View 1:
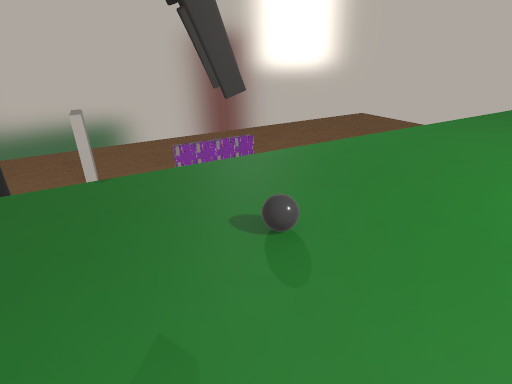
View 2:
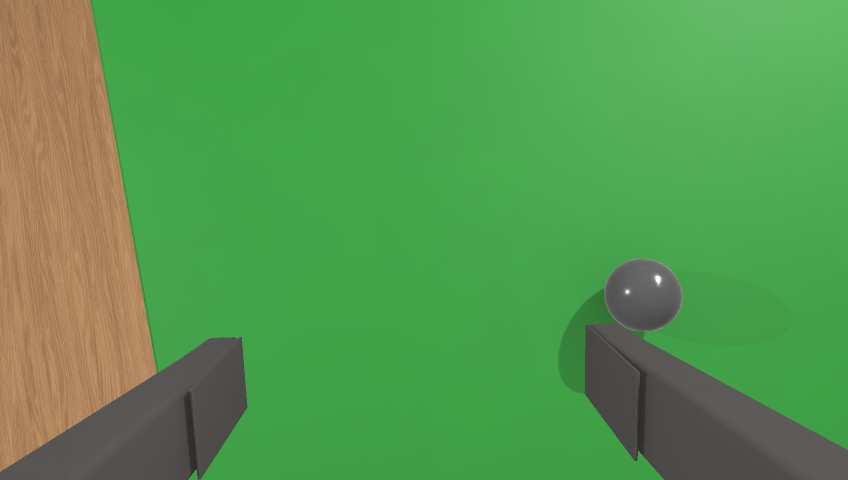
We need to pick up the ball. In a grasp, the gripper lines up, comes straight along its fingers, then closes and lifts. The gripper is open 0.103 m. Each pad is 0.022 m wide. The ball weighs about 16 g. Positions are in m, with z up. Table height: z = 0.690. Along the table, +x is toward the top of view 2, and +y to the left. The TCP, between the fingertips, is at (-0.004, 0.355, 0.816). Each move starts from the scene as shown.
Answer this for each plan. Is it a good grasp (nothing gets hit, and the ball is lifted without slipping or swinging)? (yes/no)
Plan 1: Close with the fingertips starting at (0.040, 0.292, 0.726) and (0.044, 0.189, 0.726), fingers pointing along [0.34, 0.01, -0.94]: no
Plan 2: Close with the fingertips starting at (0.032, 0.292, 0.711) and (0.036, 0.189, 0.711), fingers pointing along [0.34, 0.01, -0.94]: yes
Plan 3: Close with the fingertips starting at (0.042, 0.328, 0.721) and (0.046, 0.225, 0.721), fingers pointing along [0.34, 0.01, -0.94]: no
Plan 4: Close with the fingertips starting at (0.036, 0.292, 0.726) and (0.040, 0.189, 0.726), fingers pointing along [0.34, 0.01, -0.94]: no
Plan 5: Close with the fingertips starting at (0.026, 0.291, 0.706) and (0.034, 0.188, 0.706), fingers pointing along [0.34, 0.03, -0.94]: yes
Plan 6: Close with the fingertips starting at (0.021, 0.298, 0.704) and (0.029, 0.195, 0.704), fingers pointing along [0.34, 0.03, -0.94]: yes
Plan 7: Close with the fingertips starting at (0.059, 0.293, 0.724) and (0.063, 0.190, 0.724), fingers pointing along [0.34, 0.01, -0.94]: no
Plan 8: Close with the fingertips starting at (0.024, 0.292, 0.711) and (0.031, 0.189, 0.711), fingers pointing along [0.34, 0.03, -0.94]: yes
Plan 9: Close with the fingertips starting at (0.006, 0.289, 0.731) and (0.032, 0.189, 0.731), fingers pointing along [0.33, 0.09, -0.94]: no
